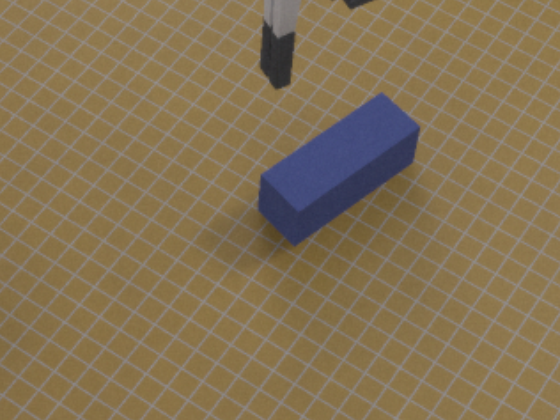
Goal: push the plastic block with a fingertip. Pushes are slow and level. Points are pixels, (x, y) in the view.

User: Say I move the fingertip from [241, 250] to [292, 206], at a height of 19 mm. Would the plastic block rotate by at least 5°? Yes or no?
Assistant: No
